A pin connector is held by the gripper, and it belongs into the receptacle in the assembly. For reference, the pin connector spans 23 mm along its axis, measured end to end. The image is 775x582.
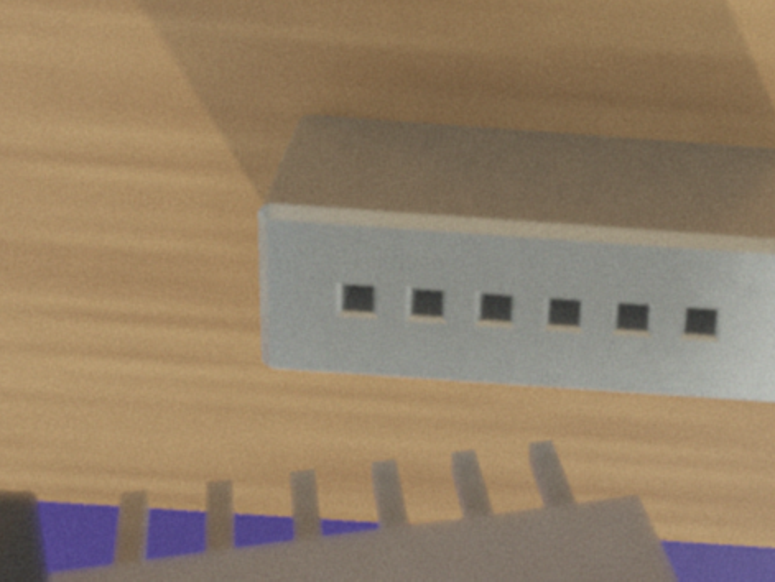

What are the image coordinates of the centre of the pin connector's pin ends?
(343, 476)
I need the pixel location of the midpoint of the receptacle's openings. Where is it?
(529, 312)
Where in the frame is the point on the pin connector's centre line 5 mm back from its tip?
(355, 561)
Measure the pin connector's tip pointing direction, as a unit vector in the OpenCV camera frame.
[-0.26, -0.23, 0.94]
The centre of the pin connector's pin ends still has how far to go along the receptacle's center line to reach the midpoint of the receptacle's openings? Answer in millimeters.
9.4 mm
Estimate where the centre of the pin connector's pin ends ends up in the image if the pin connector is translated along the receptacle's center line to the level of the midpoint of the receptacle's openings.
(390, 306)
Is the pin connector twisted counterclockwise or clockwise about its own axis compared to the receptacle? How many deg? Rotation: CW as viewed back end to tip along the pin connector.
3.0 deg counterclockwise
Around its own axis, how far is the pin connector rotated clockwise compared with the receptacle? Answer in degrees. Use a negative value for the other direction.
-3.0
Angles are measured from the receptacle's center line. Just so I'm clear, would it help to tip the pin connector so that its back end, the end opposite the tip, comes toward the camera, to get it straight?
No
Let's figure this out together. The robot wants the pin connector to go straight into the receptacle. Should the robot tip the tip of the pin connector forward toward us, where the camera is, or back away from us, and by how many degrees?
Forward toward us, 13.9 degrees.
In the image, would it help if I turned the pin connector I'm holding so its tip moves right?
Yes
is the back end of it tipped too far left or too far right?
right
